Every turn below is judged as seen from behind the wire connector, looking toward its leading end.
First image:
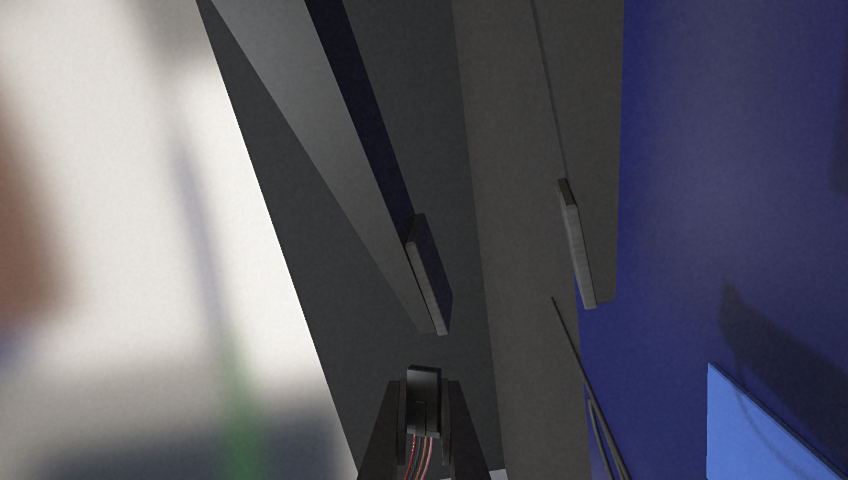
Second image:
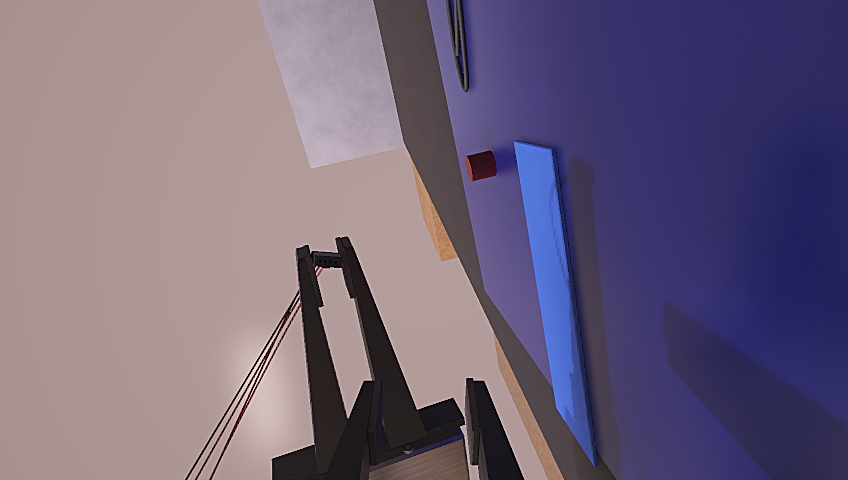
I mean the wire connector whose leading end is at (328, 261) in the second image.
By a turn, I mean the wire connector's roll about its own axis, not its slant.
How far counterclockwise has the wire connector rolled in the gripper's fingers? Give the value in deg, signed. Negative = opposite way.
+18.3
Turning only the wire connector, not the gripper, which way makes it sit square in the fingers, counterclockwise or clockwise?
Clockwise
